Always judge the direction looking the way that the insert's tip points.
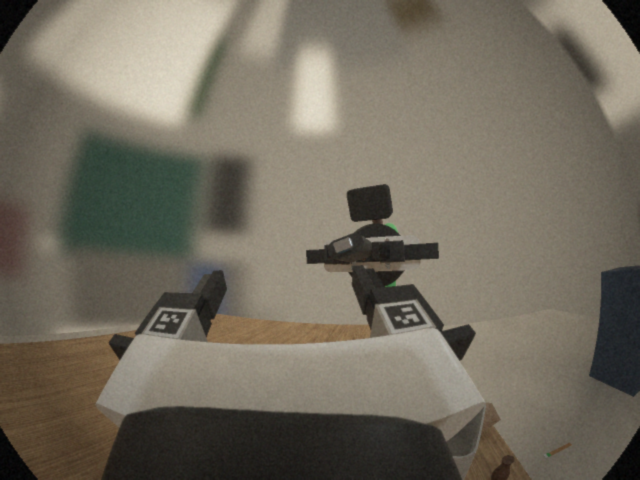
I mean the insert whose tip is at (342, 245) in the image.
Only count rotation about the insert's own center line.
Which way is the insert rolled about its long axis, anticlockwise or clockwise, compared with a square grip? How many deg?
17° clockwise
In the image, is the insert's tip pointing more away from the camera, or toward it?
toward
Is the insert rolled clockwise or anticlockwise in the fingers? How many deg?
17° clockwise
